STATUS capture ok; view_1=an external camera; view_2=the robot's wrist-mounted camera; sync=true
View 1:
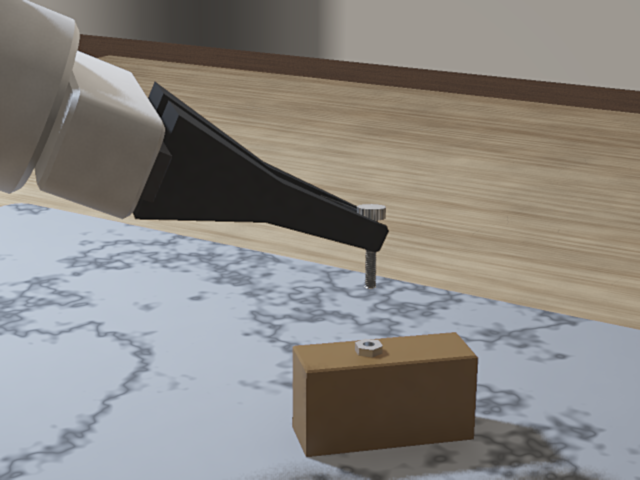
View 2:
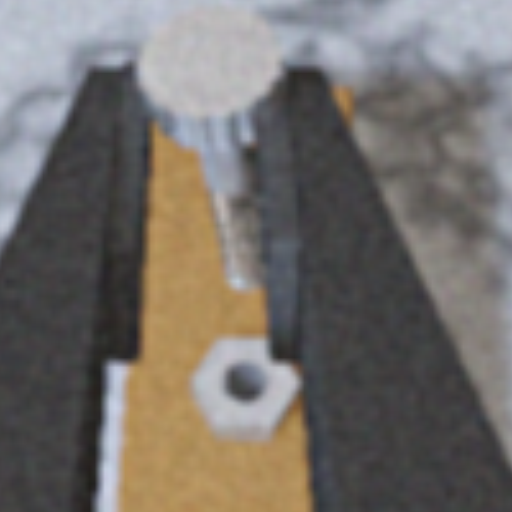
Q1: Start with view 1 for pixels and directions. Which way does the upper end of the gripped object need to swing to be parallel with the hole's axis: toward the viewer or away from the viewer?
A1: Toward
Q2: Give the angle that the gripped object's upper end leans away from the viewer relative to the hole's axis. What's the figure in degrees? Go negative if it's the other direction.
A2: 7
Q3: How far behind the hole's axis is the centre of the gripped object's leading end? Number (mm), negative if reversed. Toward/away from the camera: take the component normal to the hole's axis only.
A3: 0.0
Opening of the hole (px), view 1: (368, 344)
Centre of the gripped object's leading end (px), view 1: (370, 287)
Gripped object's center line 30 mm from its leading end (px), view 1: (371, 216)
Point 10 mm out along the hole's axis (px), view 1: (369, 322)
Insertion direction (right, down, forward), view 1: [-0.01, 0.95, 0.32]
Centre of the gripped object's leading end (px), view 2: (250, 269)
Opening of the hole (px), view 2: (245, 382)
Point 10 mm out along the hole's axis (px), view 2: (247, 341)
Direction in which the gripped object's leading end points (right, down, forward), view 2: [0.12, 0.67, 0.73]
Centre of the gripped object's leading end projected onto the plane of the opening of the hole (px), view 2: (245, 381)
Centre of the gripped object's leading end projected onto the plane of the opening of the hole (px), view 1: (369, 344)
